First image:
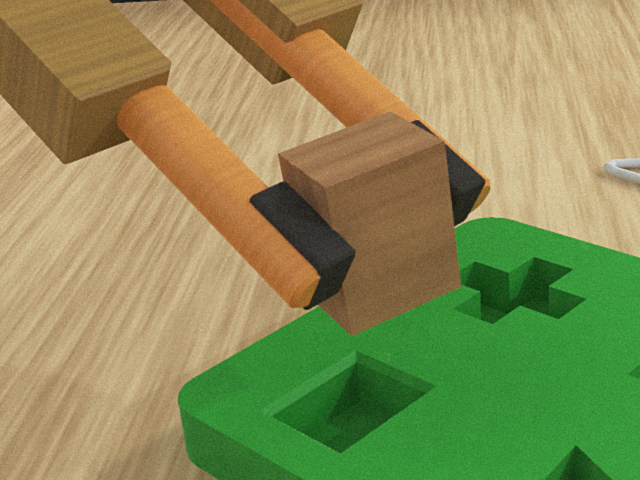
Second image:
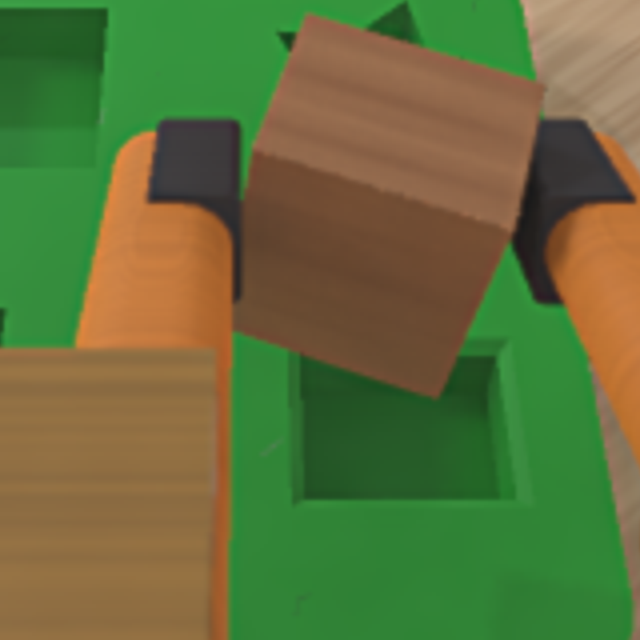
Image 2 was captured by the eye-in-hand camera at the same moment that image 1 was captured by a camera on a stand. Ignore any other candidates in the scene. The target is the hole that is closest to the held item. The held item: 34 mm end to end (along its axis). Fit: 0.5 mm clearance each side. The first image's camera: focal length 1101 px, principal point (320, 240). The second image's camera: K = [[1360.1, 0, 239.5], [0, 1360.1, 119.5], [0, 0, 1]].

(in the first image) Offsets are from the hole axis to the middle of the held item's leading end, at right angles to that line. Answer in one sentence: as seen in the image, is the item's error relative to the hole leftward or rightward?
Its error is rightward.
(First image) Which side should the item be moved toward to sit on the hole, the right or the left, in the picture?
left
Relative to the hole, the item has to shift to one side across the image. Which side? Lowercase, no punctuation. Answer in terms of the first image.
left
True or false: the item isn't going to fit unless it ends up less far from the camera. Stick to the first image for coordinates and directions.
True
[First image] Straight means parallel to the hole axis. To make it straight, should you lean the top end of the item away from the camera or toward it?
away
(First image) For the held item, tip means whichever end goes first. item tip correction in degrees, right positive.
-4
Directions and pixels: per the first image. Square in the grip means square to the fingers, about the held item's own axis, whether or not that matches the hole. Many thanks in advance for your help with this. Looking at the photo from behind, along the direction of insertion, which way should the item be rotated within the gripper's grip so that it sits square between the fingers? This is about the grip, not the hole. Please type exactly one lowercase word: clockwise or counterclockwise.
counterclockwise
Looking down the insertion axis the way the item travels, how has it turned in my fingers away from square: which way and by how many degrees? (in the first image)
Clockwise, 17 degrees
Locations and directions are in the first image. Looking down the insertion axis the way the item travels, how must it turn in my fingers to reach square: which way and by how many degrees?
Counterclockwise, 17 degrees
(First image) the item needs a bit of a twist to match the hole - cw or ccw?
ccw
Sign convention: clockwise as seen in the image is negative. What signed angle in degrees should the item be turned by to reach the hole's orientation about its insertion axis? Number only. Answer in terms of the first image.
17
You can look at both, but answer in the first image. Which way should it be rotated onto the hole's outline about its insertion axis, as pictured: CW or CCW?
CCW
